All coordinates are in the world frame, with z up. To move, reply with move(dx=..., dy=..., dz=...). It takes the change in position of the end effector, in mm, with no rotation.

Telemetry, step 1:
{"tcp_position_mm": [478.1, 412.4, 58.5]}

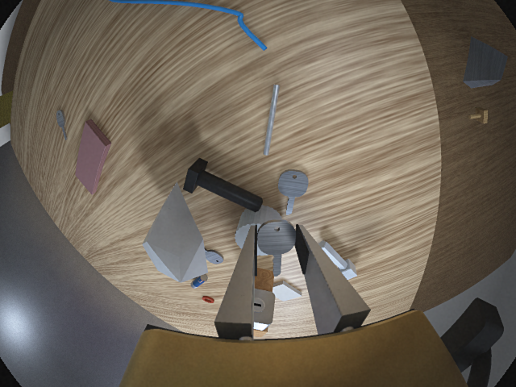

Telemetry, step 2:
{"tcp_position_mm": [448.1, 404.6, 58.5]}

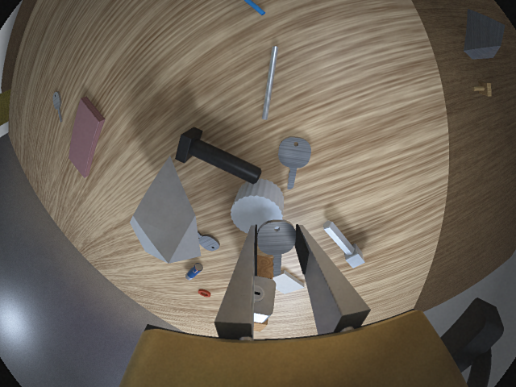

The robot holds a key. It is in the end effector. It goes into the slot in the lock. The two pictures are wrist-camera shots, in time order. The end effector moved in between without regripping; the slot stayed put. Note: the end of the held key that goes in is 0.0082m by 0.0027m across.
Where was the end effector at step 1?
[478.1, 412.4, 58.5]

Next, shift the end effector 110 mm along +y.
move(dx=0.0, dy=110.0, dz=0.0)
